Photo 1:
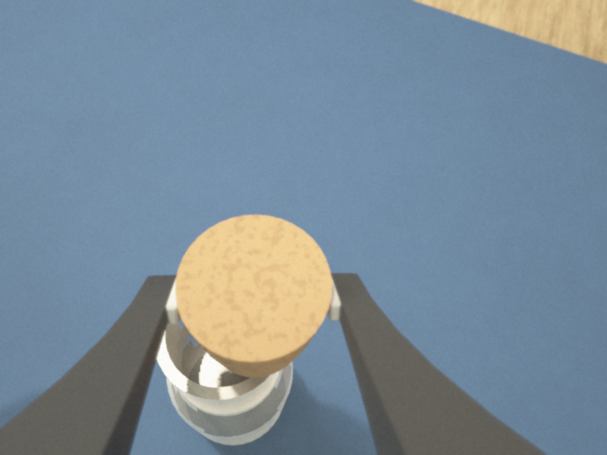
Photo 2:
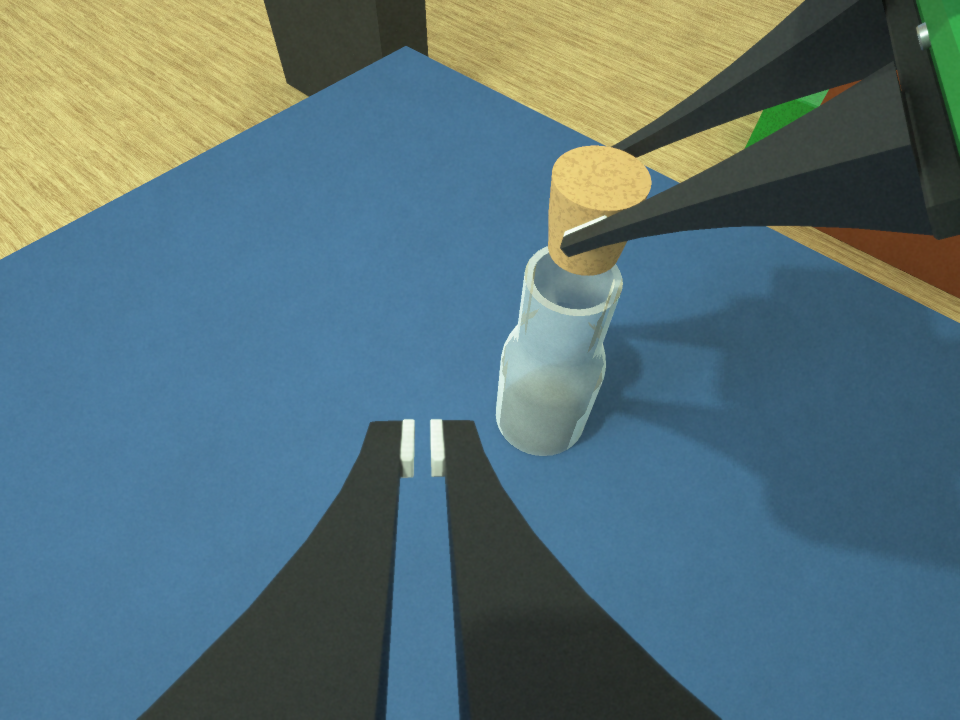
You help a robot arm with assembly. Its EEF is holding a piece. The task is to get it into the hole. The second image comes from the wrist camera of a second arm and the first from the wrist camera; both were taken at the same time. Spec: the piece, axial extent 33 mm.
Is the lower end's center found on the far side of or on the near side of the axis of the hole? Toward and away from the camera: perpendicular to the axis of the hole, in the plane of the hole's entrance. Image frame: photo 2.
Far side
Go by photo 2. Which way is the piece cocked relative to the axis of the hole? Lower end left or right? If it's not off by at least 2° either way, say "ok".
ok
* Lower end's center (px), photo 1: (256, 326)
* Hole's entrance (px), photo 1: (221, 330)
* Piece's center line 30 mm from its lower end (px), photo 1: (254, 287)
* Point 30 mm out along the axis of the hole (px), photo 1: (212, 293)
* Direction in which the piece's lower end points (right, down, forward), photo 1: [-0.08, 0.46, 0.88]
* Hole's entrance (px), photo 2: (573, 277)
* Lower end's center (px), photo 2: (583, 249)
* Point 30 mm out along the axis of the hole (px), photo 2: (588, 215)
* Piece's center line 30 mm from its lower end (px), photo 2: (599, 183)
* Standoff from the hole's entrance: 5.9 mm
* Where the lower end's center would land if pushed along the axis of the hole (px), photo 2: (580, 260)
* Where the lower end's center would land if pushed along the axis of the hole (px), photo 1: (256, 332)
